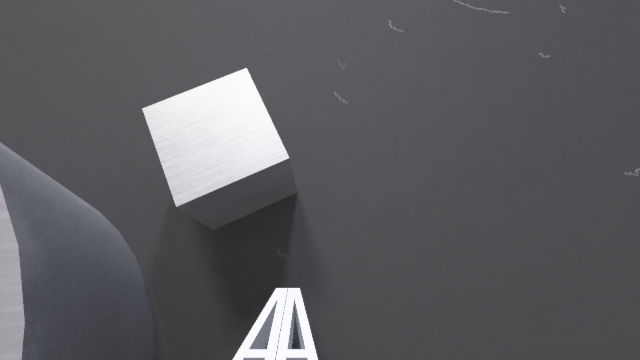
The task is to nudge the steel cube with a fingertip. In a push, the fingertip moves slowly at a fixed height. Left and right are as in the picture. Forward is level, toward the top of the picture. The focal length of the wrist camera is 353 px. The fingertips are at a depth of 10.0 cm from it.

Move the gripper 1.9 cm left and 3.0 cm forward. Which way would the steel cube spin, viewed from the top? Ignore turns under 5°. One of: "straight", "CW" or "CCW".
CW
